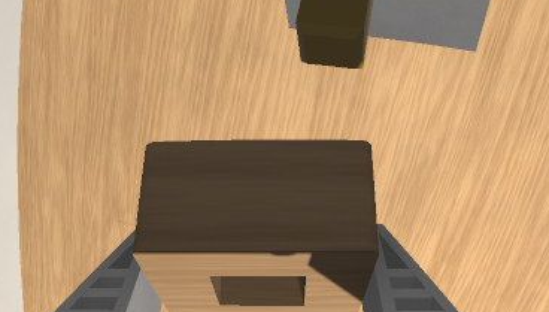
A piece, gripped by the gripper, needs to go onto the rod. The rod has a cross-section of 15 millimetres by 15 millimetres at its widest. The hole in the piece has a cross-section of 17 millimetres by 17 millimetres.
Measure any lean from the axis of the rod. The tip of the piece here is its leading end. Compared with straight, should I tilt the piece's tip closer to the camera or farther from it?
Closer to the camera.
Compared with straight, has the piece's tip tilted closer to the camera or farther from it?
Farther from the camera.
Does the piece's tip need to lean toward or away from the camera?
It needs to lean toward the camera.
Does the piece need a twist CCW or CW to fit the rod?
It needs a 5° twist CCW.
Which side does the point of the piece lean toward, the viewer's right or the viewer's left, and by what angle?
The viewer's left, 10°
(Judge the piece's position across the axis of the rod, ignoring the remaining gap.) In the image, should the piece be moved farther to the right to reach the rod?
Yes
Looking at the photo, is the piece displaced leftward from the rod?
Yes
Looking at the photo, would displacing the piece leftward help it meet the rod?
No
